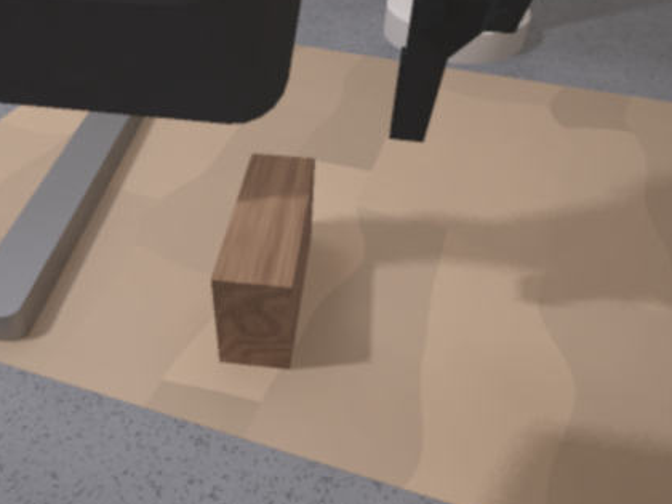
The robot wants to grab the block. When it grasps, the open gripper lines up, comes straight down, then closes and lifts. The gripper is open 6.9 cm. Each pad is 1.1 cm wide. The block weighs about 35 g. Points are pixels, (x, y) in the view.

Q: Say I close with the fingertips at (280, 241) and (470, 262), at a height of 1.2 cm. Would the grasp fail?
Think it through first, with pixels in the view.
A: Way in: a finger hits the block at (275, 195).
Answer: Yes.
